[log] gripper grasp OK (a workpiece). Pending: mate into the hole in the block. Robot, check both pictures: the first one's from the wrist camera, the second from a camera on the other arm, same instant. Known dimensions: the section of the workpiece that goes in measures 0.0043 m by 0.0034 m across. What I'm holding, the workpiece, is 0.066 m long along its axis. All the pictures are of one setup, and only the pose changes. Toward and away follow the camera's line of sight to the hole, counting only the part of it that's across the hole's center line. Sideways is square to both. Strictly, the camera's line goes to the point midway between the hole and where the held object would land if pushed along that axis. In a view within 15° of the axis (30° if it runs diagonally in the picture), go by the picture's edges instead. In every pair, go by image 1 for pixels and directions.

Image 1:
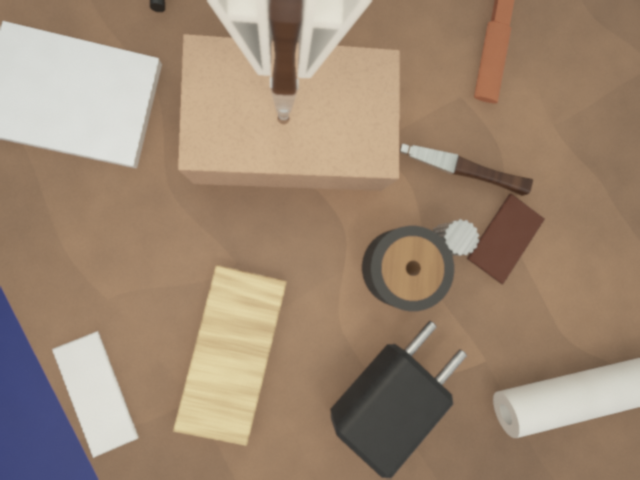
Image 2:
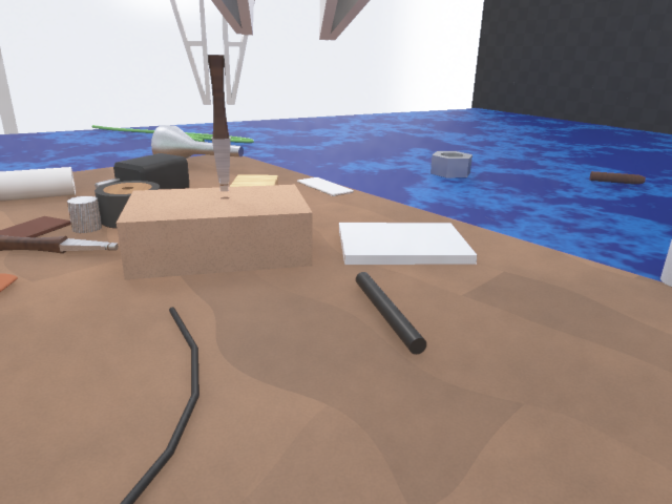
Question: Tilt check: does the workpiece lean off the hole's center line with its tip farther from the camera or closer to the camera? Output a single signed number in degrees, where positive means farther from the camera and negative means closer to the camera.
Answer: 0
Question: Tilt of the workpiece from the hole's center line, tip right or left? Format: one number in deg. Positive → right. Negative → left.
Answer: 0
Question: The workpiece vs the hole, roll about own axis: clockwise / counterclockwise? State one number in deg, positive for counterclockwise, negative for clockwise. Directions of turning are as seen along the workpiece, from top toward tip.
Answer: 0
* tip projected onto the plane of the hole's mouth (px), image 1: (283, 118)

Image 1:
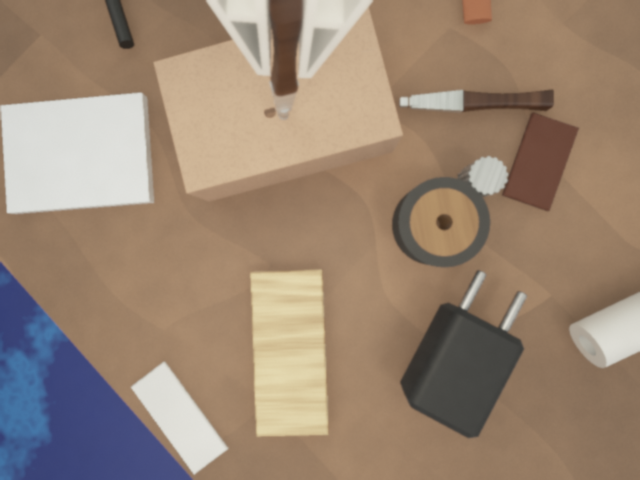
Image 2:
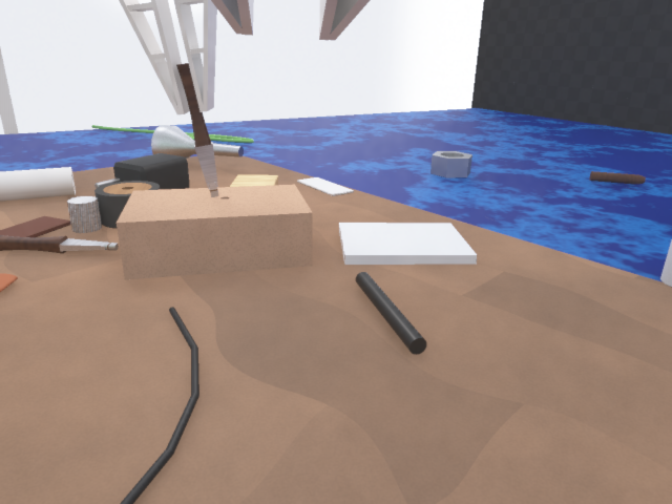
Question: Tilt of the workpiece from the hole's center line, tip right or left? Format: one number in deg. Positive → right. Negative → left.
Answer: -8
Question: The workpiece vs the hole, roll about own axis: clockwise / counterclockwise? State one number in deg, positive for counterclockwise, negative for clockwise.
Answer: 2
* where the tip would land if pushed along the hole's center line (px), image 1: (283, 115)

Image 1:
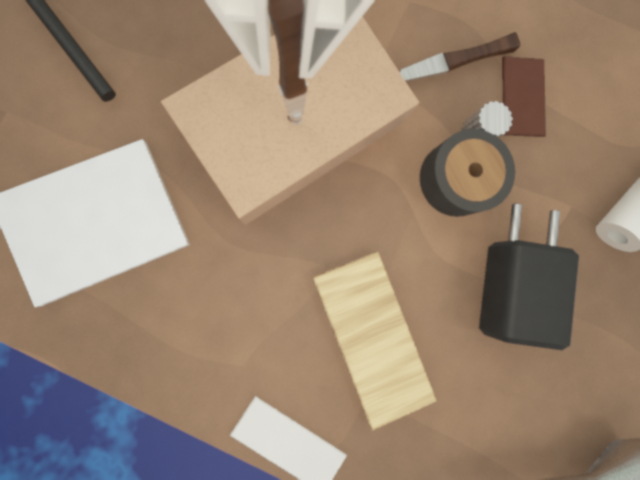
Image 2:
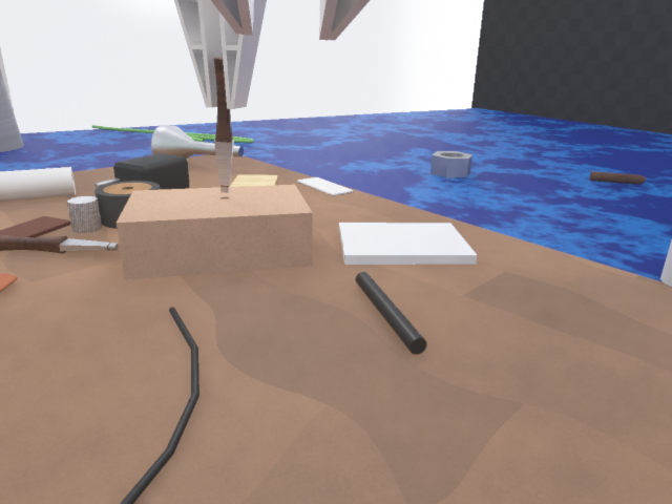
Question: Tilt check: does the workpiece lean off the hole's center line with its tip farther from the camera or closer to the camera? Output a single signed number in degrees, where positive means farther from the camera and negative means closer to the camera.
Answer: -2
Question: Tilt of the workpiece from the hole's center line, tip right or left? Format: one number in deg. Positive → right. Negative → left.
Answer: 5
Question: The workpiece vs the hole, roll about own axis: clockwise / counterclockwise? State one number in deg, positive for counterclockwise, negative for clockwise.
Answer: -12
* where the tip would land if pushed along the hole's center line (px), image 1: (296, 122)

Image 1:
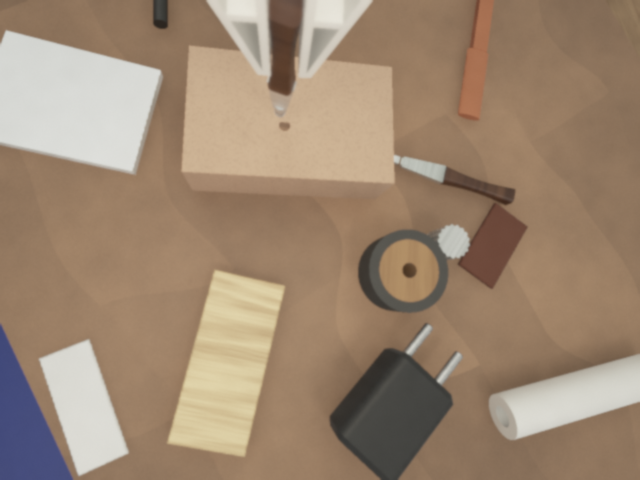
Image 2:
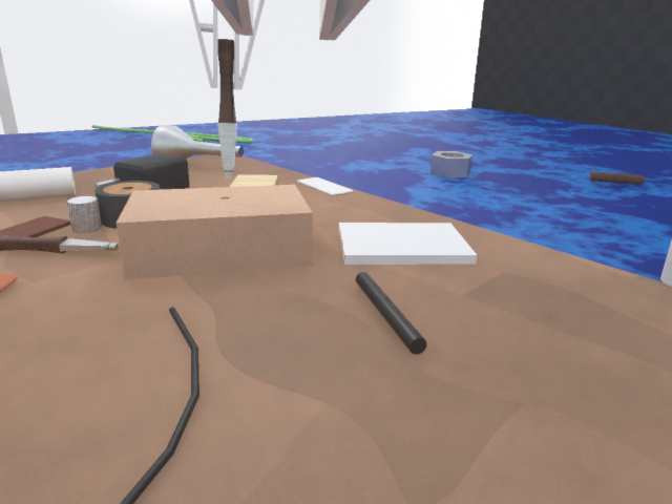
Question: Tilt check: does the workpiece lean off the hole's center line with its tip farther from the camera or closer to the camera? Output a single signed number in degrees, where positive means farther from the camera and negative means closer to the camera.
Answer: 7
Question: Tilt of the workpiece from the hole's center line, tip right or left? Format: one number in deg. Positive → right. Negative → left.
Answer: 1
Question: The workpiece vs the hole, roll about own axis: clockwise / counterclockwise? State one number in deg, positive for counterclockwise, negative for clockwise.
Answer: -16
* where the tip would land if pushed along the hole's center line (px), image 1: (278, 124)

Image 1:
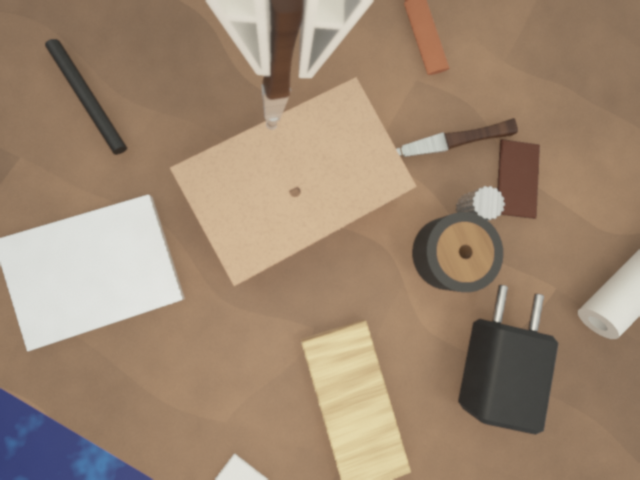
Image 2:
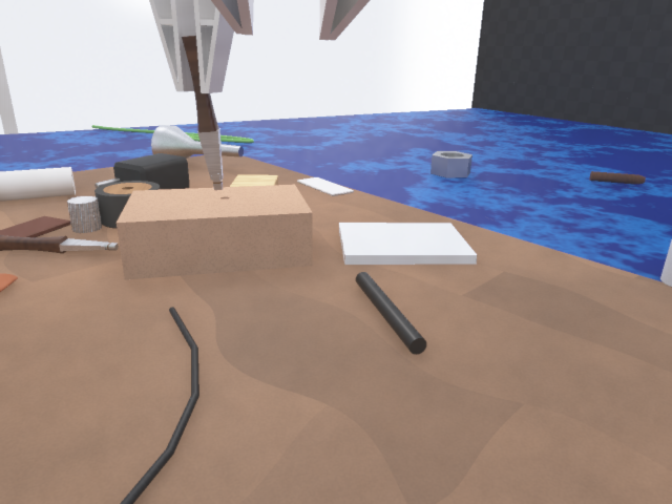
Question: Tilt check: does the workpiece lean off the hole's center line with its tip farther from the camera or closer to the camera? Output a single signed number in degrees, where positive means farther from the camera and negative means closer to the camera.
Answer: -5
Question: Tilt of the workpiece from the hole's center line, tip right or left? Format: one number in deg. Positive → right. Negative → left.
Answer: -3
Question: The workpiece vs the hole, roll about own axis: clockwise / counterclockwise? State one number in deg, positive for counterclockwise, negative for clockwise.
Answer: -15
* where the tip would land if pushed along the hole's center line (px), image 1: (271, 135)
